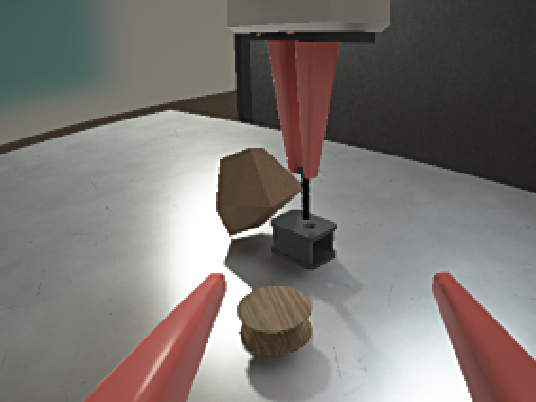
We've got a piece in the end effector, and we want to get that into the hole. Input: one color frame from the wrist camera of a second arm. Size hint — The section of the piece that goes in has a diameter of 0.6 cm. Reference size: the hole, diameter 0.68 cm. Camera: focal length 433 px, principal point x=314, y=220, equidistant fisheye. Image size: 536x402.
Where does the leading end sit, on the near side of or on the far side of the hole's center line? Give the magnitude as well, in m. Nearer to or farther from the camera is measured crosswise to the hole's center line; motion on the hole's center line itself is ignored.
Can't tell exactly from this view: probably between 0.011 m to the near side and 0.002 m to the far side. A closer look or another angle would help.

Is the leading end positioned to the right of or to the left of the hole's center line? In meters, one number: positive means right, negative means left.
-0.003

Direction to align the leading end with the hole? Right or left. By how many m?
right, 0.003 m

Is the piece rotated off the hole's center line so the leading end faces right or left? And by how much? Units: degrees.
0 deg
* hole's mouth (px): x=310, y=225
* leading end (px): x=305, y=219
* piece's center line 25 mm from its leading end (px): x=305, y=183
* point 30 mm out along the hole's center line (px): x=309, y=186
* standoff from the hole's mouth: 0.007 m
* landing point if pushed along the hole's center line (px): x=306, y=227
